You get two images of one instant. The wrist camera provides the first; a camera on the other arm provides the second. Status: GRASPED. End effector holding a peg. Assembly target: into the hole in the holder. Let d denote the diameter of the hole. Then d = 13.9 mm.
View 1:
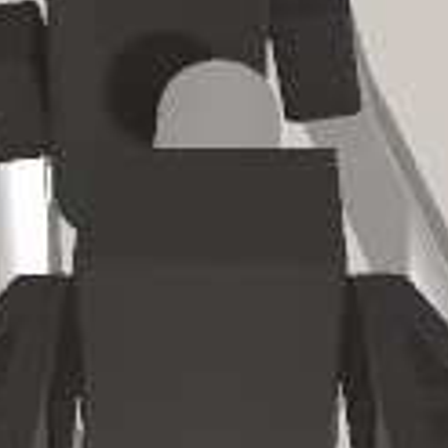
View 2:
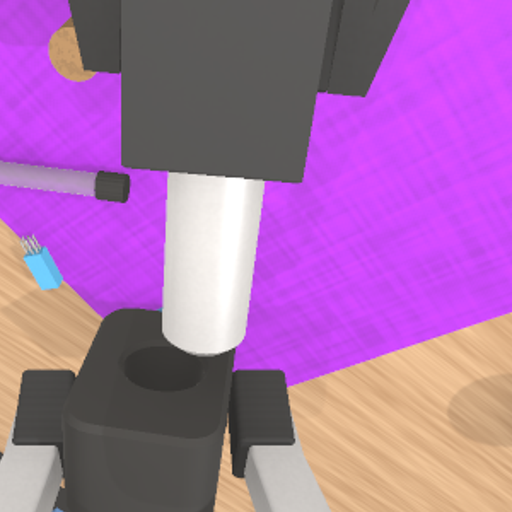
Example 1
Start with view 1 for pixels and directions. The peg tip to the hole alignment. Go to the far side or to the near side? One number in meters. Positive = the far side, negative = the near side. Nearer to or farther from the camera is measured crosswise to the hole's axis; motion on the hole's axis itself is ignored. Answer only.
0.0007

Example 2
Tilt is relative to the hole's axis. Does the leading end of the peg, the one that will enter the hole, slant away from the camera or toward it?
toward

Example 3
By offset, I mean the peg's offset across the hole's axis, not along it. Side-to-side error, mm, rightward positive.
6.1 mm

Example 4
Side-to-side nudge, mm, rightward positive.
-6.1 mm

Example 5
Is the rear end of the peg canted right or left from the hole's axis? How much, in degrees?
left, 1 degree

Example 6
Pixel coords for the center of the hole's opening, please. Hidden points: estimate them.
[166, 94]

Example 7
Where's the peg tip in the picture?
[219, 108]

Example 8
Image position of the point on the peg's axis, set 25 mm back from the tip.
[215, 212]

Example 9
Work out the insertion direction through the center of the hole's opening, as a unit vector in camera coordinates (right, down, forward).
[0.00, -0.50, 0.87]

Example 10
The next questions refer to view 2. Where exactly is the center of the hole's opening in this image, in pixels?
[163, 364]

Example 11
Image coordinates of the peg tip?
[202, 338]

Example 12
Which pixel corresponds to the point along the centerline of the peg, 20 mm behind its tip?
[211, 229]

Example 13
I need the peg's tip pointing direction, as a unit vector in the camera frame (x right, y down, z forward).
[-0.03, 0.80, 0.61]

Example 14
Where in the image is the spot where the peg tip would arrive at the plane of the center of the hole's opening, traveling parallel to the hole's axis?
[199, 367]

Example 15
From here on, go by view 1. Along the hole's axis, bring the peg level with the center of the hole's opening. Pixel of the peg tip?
[219, 90]
